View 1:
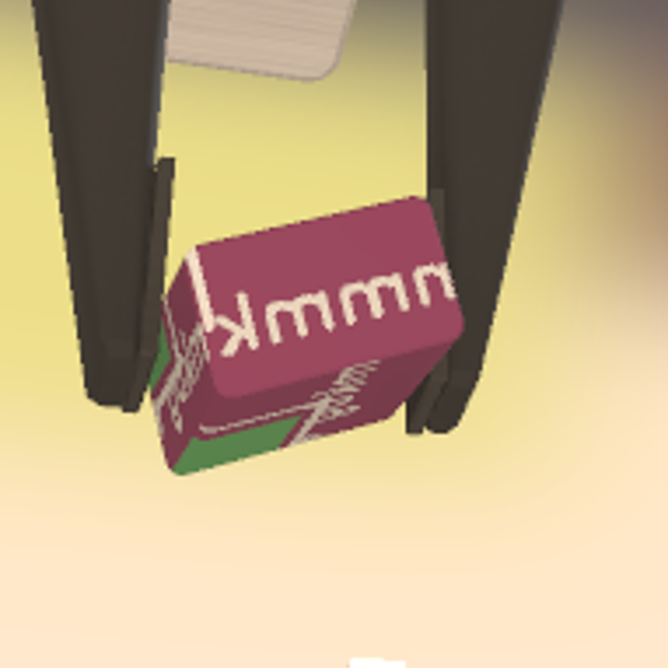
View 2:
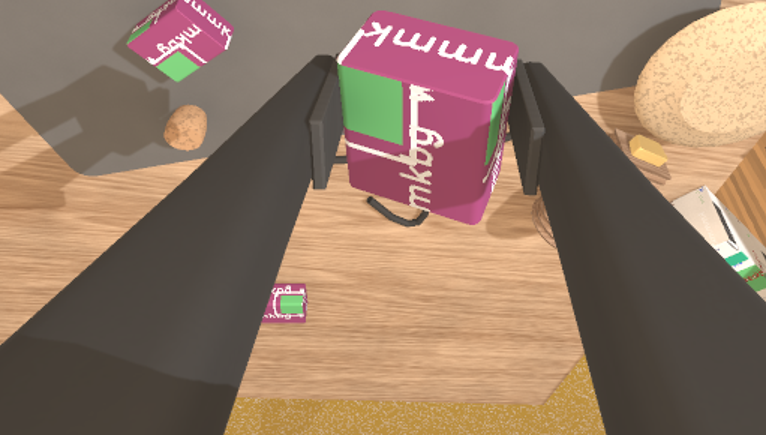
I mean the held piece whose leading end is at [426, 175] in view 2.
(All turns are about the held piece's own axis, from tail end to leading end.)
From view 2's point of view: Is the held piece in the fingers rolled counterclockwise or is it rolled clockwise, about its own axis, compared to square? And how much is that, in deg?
20° clockwise
